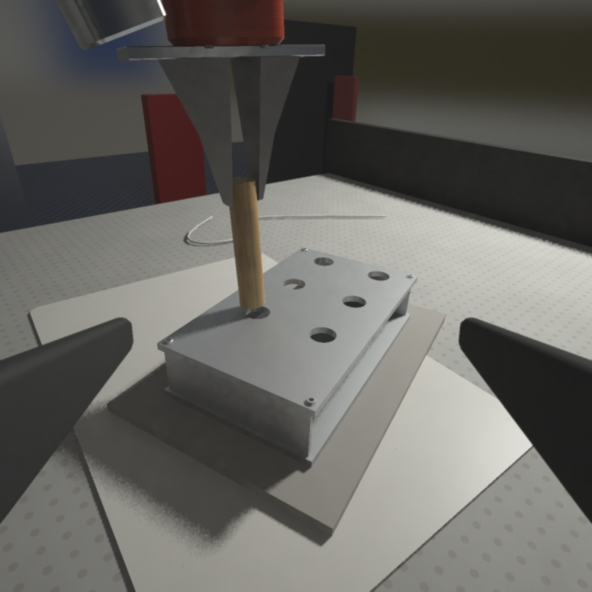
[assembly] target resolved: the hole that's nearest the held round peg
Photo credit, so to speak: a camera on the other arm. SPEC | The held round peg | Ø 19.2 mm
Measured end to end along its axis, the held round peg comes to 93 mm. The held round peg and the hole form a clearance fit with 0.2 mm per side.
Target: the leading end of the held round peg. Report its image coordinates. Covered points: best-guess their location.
[252, 302]

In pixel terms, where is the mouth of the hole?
[257, 312]

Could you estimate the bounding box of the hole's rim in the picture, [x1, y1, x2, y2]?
[244, 305, 270, 319]

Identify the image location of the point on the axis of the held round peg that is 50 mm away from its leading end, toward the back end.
[246, 241]

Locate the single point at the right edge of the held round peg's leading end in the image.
[265, 302]

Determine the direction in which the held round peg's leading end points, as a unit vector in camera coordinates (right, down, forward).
[0.03, 0.88, 0.47]

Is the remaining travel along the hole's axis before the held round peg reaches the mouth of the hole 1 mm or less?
No

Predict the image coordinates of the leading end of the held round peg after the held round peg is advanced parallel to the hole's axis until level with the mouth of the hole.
[252, 309]

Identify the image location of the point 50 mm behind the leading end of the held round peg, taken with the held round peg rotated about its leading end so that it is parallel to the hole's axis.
[251, 241]

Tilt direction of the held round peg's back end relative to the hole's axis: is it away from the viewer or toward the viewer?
Away

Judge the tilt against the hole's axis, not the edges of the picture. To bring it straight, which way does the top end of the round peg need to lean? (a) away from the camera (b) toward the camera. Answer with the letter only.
b

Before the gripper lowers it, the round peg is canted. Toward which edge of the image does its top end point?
Left

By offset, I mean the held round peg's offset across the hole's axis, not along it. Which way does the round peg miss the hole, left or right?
left

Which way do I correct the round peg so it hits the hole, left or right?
right

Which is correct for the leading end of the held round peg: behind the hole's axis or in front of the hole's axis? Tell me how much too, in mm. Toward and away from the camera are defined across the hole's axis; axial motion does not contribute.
Behind, 4 mm
